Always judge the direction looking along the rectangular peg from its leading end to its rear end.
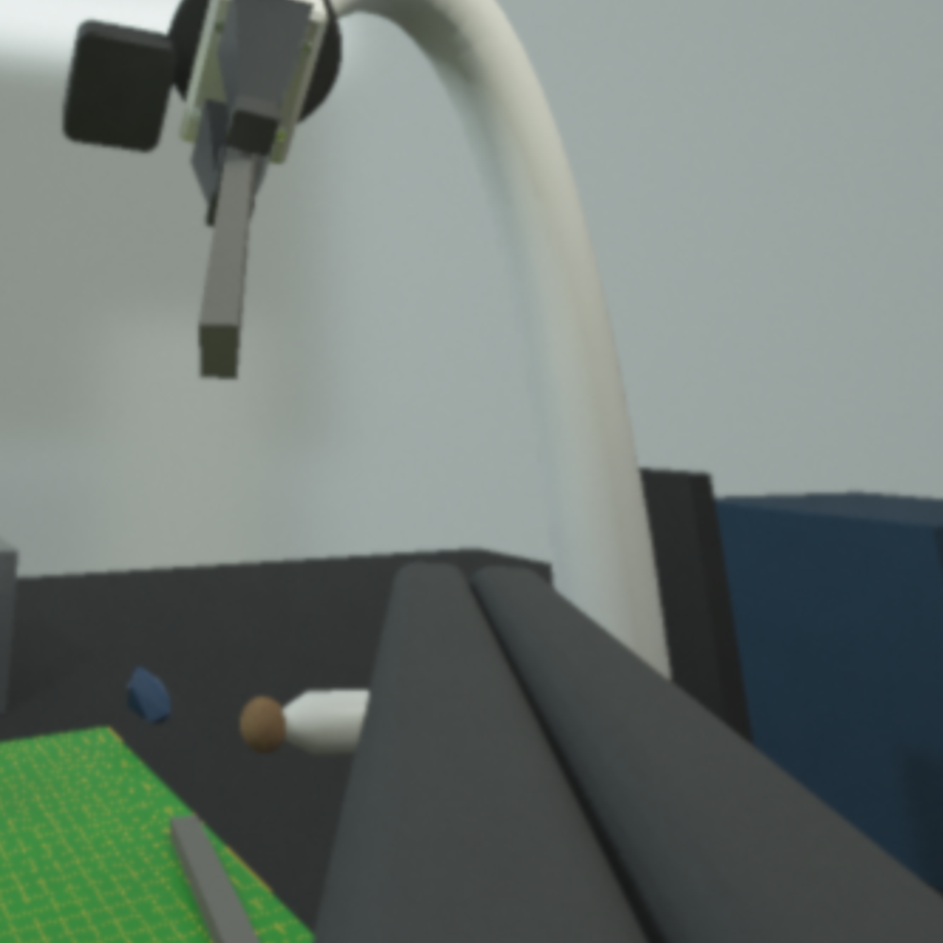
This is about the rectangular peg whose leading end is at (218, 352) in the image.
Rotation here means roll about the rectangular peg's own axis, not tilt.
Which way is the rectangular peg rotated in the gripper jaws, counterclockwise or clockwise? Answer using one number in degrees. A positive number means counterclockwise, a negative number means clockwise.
+14.3

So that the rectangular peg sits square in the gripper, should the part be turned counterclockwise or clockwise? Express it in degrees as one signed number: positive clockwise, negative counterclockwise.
+14.3
